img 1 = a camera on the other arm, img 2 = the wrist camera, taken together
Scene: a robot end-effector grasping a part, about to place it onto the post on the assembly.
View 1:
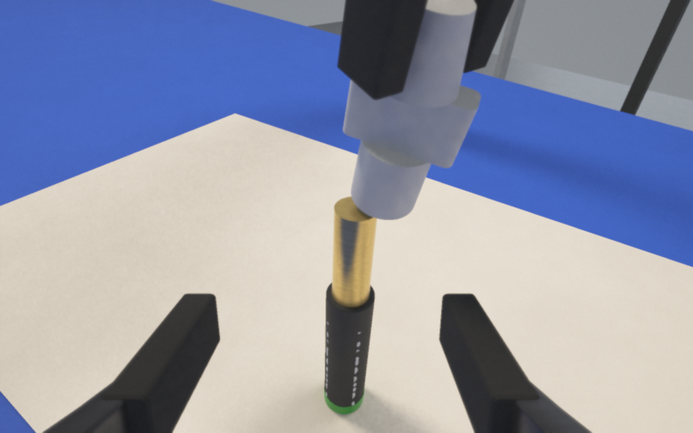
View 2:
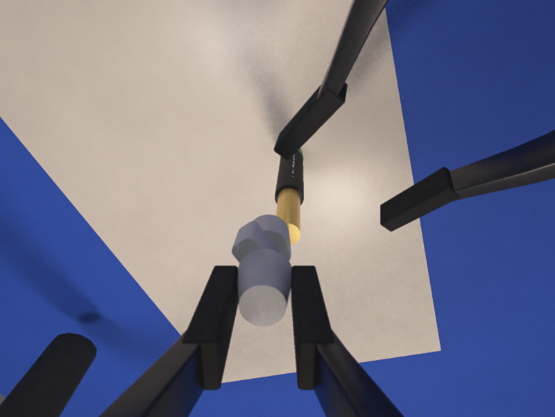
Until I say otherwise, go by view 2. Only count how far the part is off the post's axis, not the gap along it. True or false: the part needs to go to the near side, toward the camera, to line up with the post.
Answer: False

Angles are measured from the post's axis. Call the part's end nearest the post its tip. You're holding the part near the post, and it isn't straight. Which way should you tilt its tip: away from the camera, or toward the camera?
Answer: toward

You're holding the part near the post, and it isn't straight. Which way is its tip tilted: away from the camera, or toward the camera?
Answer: away

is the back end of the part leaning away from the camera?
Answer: no

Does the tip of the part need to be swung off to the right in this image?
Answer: Yes.

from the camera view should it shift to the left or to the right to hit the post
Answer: to the right
